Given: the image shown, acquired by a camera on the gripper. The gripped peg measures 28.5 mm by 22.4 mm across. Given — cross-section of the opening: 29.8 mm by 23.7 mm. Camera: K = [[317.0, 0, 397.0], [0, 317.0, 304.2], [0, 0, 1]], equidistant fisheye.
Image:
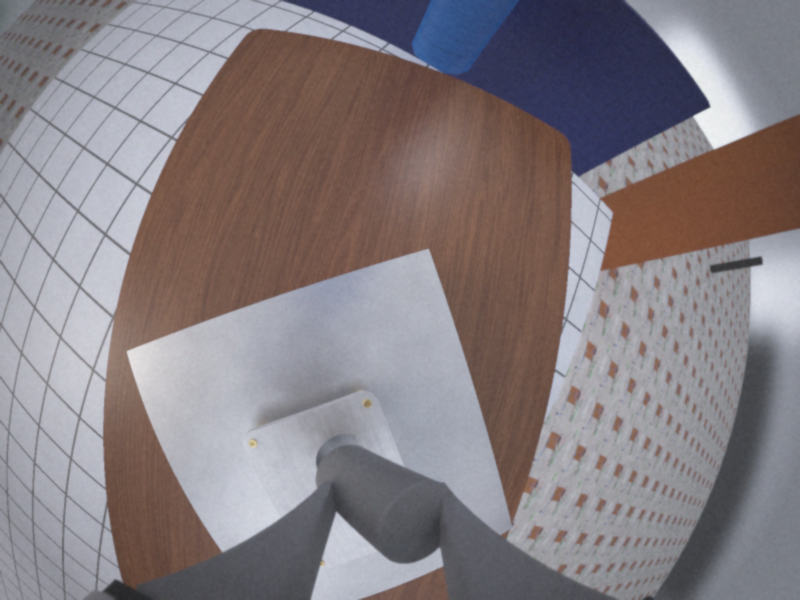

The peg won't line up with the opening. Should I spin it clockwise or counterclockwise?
Spin it 19° counterclockwise.

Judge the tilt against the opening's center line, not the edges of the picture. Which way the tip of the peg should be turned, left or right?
It should be turned to the right.

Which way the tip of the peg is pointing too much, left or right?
It points too much to the left.

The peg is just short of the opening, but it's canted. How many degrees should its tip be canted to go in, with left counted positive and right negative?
-19°

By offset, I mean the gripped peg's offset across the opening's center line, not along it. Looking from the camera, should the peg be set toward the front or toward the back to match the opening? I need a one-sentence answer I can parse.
It should be set toward the back.

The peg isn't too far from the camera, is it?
No, it isn't.

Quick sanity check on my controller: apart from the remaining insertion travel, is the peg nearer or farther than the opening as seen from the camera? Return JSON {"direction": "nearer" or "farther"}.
{"direction": "nearer"}

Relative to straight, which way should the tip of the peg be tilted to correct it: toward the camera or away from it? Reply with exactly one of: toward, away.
toward

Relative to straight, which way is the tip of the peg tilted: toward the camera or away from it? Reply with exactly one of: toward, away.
away

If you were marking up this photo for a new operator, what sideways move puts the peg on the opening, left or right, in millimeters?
Right, 1.4 mm
